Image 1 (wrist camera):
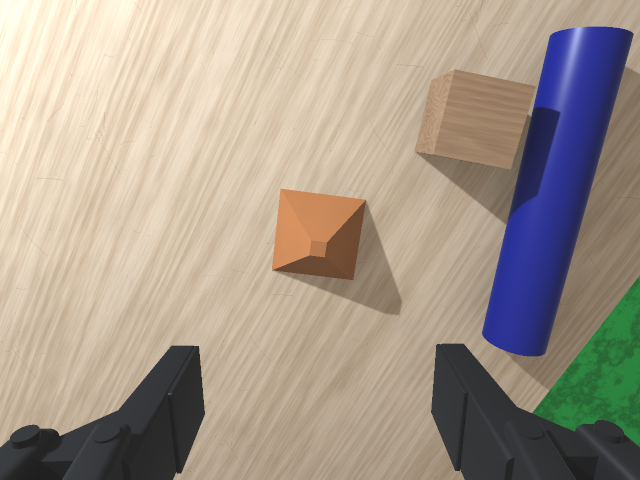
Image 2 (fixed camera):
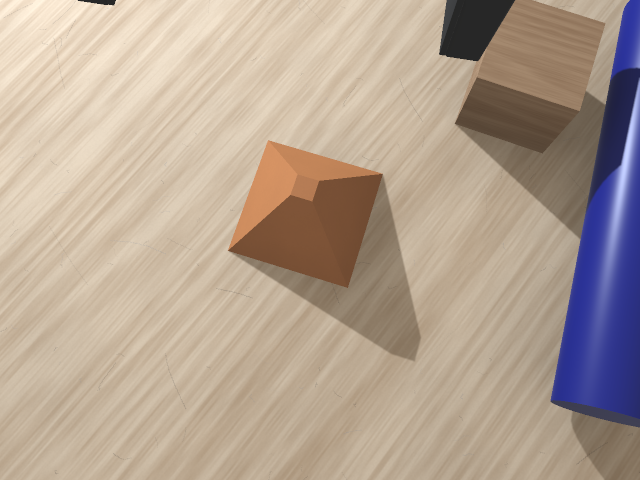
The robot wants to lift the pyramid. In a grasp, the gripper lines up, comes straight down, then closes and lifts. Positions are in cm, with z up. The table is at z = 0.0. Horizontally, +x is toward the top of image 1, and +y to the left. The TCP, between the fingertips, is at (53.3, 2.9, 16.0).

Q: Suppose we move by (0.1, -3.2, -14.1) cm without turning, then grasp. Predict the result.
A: A finger hits the pyramid on the way in.
